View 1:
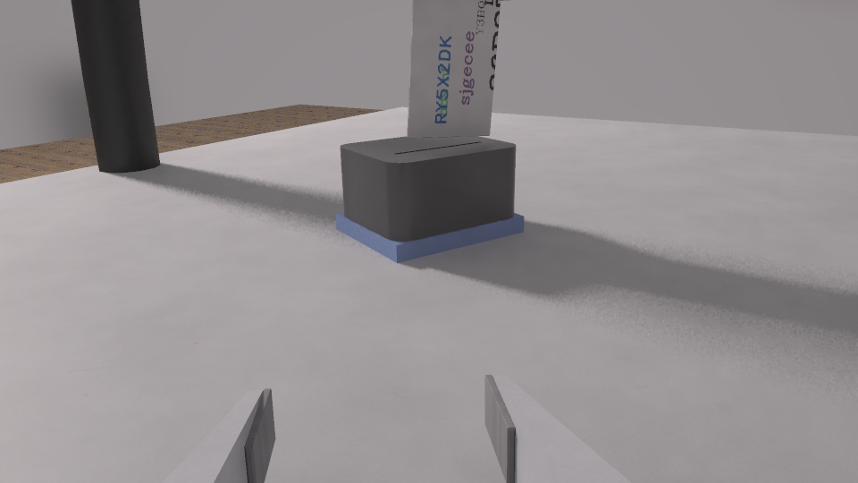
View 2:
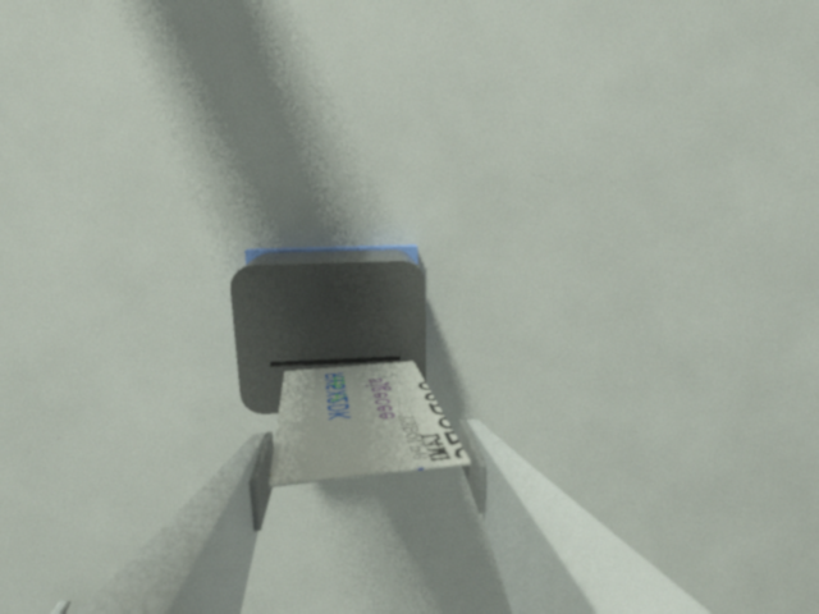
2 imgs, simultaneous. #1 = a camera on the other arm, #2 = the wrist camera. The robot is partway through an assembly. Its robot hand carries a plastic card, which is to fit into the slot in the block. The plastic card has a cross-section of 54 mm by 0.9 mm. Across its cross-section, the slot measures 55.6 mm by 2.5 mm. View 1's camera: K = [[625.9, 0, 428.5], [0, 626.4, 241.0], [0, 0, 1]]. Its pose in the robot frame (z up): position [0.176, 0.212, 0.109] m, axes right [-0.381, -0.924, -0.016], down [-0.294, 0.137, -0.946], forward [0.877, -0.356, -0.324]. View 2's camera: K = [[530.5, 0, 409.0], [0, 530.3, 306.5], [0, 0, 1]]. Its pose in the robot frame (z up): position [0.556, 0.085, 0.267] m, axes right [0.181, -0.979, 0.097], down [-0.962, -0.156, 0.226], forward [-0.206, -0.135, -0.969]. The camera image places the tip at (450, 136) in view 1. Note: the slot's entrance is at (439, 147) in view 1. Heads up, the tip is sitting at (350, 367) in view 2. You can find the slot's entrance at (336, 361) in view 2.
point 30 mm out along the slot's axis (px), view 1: (439, 89)
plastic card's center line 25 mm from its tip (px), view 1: (453, 88)
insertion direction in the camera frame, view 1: [0.02, 0.95, 0.32]
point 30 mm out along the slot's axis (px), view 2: (333, 387)
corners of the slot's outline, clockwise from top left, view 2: (269, 361), (400, 355), (400, 361), (270, 367)
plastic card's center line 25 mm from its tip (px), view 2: (354, 389)
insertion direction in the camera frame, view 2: [-0.10, -0.23, 0.97]
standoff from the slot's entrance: 5.3 mm
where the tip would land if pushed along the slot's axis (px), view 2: (350, 363)
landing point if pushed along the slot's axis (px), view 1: (450, 146)
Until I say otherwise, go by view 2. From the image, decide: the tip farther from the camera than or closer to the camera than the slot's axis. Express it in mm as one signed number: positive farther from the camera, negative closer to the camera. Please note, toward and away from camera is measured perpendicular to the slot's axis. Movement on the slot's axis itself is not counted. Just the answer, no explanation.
0.3
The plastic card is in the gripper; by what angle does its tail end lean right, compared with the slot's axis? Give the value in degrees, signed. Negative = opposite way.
4.6
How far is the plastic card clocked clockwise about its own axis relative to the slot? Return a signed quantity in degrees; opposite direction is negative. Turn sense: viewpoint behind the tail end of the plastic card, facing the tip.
-0.4
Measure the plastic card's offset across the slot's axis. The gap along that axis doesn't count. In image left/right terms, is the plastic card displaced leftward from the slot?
No
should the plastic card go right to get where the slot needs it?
no
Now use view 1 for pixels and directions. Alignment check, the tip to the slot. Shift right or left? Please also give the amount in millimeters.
5.5 mm left
